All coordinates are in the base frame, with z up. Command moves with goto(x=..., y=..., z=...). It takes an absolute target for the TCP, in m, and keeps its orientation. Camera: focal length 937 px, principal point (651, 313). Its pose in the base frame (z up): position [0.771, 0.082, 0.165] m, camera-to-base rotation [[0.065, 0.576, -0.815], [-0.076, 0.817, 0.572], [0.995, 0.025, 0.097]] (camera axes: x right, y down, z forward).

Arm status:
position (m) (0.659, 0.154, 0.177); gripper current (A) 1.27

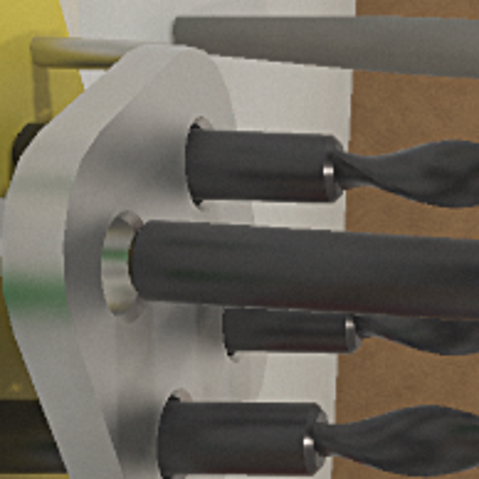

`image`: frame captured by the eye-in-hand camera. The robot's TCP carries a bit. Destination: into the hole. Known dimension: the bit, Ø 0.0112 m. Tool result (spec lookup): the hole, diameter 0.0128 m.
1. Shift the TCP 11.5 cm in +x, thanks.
goto(x=0.774, y=0.154, z=0.177)
